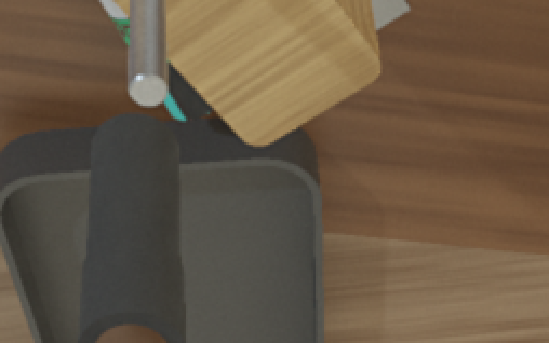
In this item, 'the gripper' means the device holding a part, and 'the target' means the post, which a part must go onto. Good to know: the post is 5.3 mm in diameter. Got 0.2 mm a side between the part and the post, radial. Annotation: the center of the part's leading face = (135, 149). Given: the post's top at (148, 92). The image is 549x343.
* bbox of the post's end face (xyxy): [128, 75, 167, 108]
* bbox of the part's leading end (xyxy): [91, 111, 179, 185]
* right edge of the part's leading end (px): (179, 151)
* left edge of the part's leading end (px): (91, 147)
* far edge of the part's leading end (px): (135, 185)
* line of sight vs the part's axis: 37 degrees
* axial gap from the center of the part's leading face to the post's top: 1.30 cm
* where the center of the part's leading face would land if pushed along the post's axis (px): (135, 81)
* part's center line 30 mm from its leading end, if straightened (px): (135, 329)
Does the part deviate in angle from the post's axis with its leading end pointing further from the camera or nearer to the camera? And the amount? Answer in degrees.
further, 4 degrees
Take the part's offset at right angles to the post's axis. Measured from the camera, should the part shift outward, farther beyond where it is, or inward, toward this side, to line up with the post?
Outward
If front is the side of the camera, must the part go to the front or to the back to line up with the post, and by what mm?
To the back, 1.6 mm.
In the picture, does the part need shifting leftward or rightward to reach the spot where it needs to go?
It needs shifting rightward.
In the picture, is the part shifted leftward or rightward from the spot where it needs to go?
It's shifted leftward.
